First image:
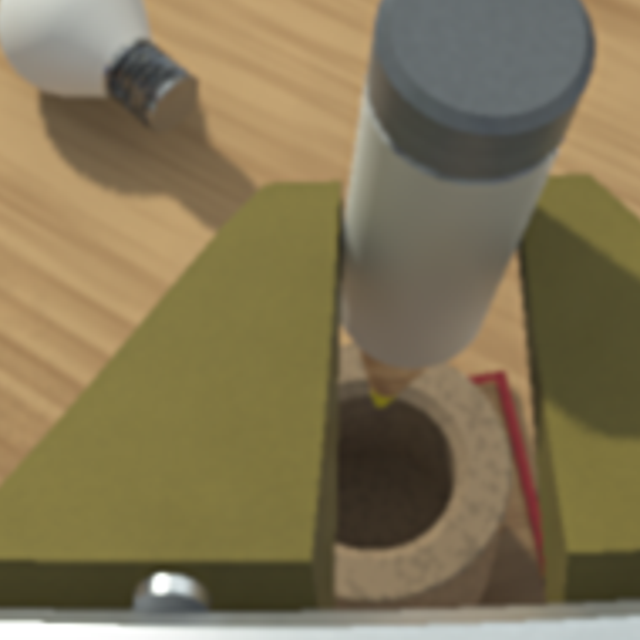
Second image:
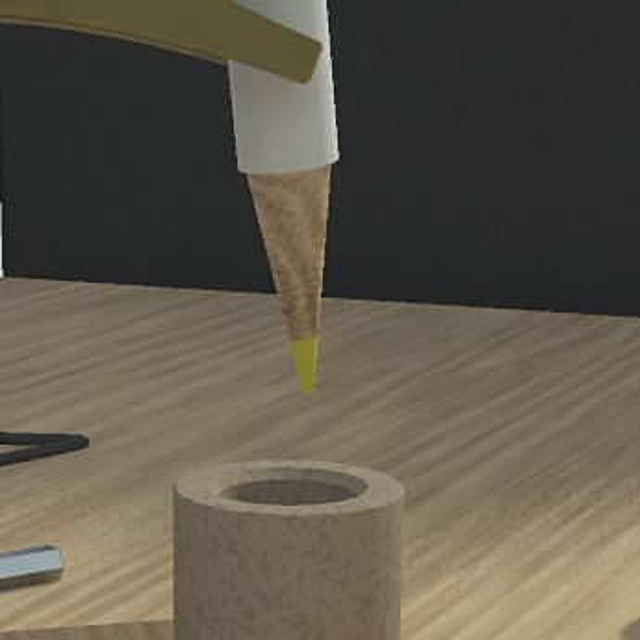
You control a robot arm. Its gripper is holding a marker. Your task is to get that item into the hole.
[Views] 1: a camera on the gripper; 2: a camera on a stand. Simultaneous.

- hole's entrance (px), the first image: (372, 466)
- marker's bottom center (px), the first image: (380, 401)
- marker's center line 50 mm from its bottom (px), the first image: (421, 259)
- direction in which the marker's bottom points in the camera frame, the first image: [-0.12, 0.42, 0.90]
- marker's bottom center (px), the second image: (308, 391)
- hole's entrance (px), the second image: (287, 485)
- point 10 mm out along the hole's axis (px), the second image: (288, 430)
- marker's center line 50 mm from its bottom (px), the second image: (282, 100)
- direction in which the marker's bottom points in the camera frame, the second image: [0.13, 0.92, 0.36]
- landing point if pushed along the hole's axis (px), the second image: (306, 487)
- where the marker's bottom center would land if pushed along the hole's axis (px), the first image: (380, 446)
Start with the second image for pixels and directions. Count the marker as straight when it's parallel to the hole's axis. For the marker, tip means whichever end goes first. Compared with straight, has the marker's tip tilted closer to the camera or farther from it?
Farther from the camera.
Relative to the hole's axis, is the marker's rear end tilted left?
yes
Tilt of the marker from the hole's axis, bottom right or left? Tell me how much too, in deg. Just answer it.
right, 6 degrees
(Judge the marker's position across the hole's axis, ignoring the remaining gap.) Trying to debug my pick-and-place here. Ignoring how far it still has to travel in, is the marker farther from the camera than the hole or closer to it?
Closer
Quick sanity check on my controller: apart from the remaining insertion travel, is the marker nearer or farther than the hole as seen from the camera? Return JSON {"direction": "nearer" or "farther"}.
{"direction": "nearer"}
